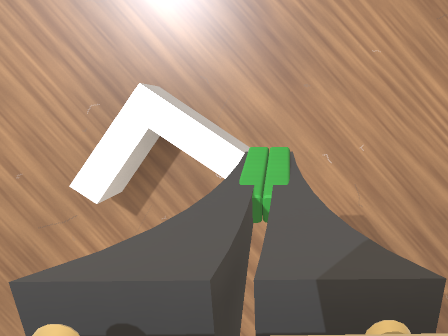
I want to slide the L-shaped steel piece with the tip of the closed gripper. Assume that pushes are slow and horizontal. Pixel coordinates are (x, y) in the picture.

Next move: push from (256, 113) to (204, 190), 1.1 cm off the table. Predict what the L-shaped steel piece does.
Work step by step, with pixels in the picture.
In the picture, it goes mostly down.
The center of mass is at (162, 140).
The push's line passes right of the center of mass.
Pushing down, right of the center of mass, turns it clockwise.
Answer: It slides, and turns clockwise by about 45° (seen from above).
